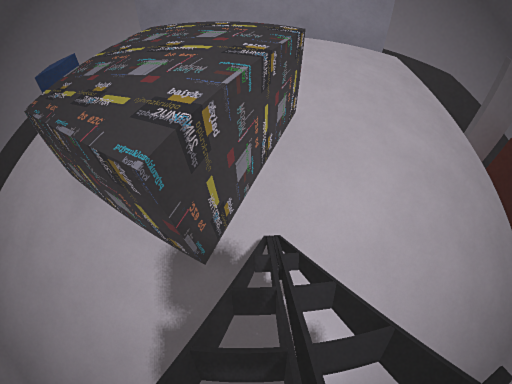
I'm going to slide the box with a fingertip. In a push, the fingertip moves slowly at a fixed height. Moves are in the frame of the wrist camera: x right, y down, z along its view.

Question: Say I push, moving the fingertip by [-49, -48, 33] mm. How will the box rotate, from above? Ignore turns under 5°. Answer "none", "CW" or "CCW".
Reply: none
